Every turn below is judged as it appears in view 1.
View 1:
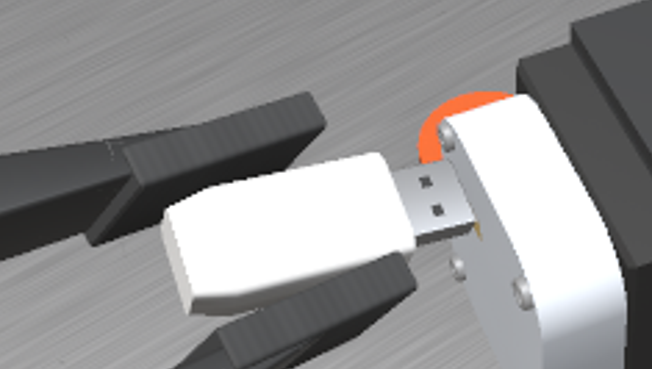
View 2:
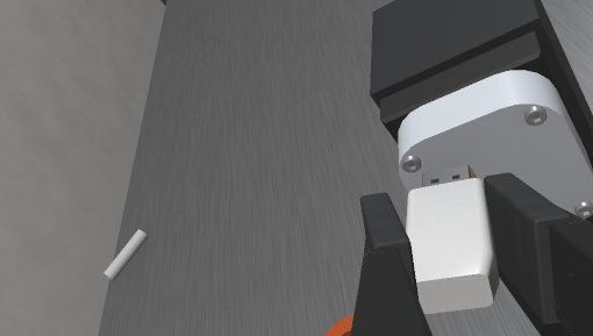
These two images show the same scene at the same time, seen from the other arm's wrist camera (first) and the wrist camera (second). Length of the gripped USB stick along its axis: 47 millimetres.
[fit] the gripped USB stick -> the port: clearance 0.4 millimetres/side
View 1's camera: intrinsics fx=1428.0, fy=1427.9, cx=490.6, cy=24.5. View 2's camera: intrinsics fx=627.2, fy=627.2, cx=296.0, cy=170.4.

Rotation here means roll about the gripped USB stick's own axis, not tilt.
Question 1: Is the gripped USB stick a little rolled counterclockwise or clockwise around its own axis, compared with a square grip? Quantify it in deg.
counterclockwise, 9°

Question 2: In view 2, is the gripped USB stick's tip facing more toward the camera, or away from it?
away

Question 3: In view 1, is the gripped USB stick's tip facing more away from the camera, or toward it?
away
